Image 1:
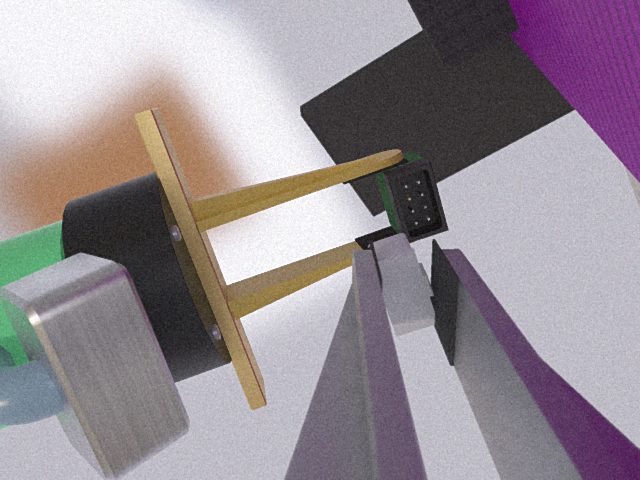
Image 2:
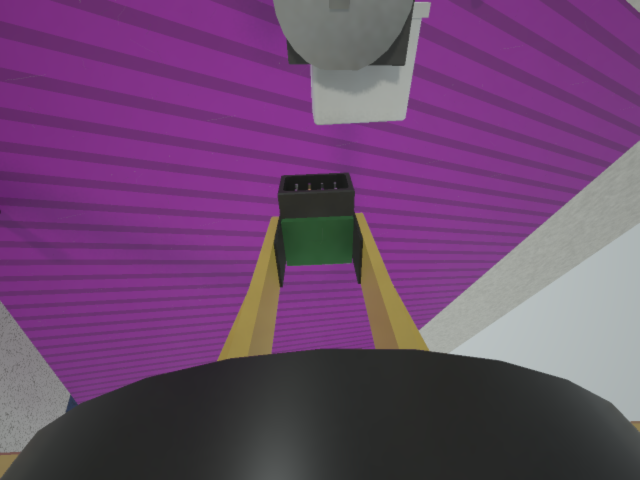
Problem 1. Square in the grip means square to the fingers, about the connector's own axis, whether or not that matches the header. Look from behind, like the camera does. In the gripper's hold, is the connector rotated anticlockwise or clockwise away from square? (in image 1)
It's rotated anticlockwise by 19 degrees.
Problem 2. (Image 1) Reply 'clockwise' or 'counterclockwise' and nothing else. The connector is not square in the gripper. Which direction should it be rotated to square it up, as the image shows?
clockwise
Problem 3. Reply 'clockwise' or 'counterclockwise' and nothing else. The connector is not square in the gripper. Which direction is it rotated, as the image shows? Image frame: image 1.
counterclockwise
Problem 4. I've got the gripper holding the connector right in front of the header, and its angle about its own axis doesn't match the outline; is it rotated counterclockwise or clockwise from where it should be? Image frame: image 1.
It's rotated 2° counterclockwise from where it should be.
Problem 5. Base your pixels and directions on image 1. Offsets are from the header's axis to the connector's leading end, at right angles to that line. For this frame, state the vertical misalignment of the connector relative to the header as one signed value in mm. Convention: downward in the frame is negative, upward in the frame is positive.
-14.1 mm
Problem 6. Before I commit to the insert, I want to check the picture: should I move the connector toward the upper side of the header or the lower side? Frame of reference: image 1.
Move it toward the upper side in the picture.
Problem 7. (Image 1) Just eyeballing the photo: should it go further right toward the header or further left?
It should go further right.
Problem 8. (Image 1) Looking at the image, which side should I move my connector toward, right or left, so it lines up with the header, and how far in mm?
Right, 11.2 mm
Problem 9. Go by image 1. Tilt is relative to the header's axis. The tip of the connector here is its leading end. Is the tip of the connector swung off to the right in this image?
Yes.
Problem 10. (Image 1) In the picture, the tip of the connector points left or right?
right
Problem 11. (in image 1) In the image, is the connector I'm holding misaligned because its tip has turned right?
Yes
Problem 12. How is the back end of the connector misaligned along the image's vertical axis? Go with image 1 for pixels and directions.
Tilted down
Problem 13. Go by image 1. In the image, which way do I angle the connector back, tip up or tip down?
Tip down
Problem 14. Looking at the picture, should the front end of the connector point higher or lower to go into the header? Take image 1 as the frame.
lower
